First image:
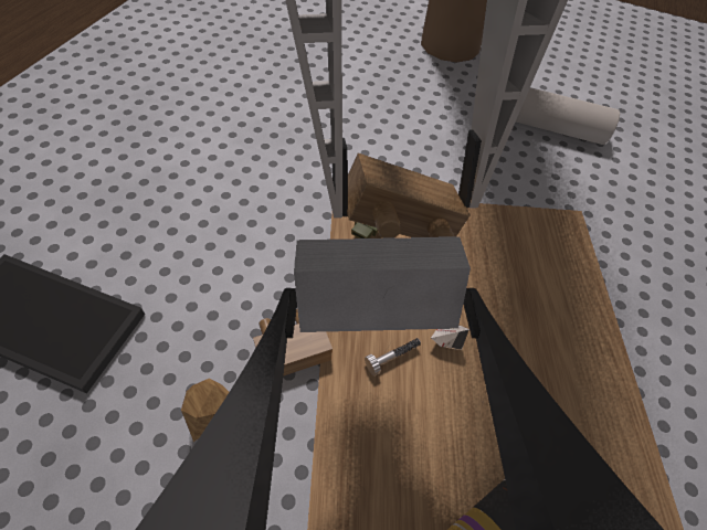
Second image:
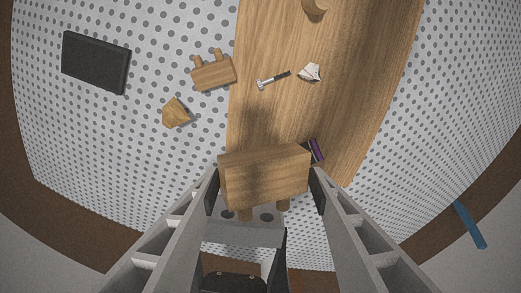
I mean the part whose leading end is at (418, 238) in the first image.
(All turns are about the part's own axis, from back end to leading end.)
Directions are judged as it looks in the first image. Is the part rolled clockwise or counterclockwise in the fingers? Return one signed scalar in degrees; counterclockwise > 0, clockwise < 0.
-23
